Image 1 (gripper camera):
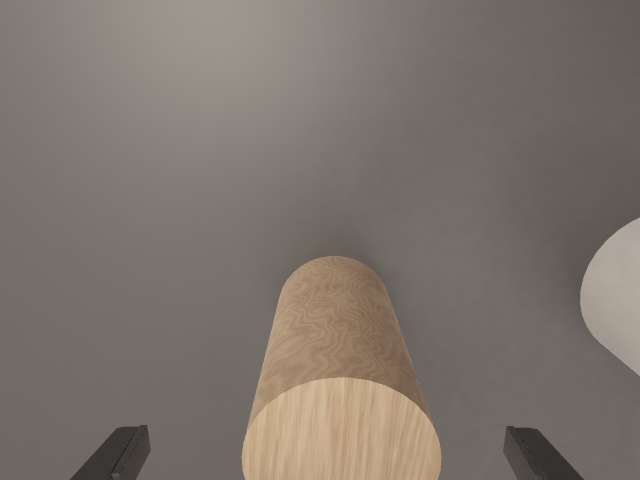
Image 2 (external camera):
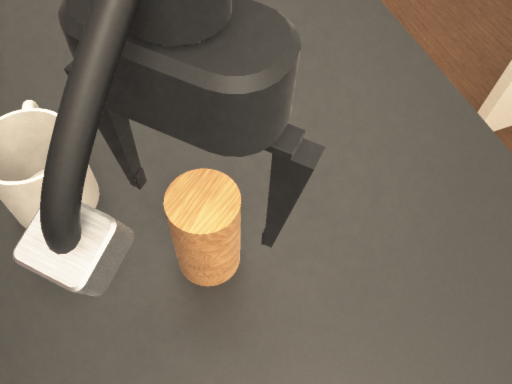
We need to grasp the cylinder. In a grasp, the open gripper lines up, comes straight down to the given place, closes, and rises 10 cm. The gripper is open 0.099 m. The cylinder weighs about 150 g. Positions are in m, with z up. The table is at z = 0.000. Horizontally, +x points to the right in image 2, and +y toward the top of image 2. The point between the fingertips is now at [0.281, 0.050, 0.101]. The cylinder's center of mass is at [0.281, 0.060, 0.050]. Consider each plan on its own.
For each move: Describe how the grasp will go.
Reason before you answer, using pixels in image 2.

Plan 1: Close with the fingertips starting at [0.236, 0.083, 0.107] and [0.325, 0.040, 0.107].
Open fingertips: [143, 168] and [263, 220]
Their height above the table: 0.107 m
Way in: clear.
Between the pads: nothing. They close 0.006 m short of it.
Answer: The fingers miss it, and close on air.

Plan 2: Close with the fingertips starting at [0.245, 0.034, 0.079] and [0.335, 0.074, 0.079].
Open fingertips: [152, 244] and [273, 200]
Their height above the table: 0.079 m
Way in: clear.
The fingers overlap it by 0.022 m from their tips.
Width at the pads: 0.055 m
Once gripped, the pads press on it about 10° from head-on.
Weight: about 150 g
Center of mass: [206, 231], 0.009 m horizontally from the middle of where it's gripped
The pads can hold that.
Answer: It's held firmly, and lifts cleanly.

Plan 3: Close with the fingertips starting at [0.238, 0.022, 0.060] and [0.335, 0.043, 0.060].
Open fingertips: [146, 269] and [272, 247]
Their height above the table: 0.060 m
Way in: clear.
The fingers overlap it by 0.041 m from their tips.
They meet a corner or a slope.
That's too steep for friction to hold.
Answer: It slips out as the fingers close.

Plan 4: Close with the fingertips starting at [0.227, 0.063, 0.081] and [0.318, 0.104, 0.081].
Open fingertips: [134, 208] and [251, 168]
Their height above the table: 0.081 m
Way in: clear.
The fingers overlap it by 0.020 m from their tips.
They meet a corner or a slope.
That's too steep for friction to hold.
Answer: It slips out as the fingers close.

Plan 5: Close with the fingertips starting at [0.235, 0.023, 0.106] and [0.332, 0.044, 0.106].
Open fingertips: [130, 240] and [272, 216]
Their height above the table: 0.106 m
Way in: clear.
Between the pads: nothing. They close 0.005 m short of it.
Answer: The fingers miss it, and close on air.

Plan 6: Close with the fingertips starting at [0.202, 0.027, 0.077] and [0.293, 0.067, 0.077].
Open fingertips: [94, 253] and [220, 208]
Their height above the table: 0.077 m
Way in: a finger hits the cylinder at [219, 187].
Answer: A finger hits the cylinder on the way in.

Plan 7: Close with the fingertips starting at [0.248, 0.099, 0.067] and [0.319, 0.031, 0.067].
Open fingertips: [168, 180] and [252, 257]
Their height above the table: 0.067 m
Way in: clear.
The fingers overlap it by 0.034 m from their tips.
Width at the pads: 0.056 m
Once gripped, the pads press on it head-on.
Weight: about 150 g
Center of mass: [206, 231], 0.005 m horizontally from the middle of where it's gripped
The pads can hold that.
Answer: It's held firmly, and lifts cleanly.

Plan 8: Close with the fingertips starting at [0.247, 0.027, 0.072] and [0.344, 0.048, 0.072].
Open fingertips: [156, 256] and [284, 234]
Their height above the table: 0.072 m
Way in: clear.
The fingers overlap it by 0.029 m from their tips.
They meet a corner or a slope.
That's too steep for friction to hold.
Answer: It slips out as the fingers close.
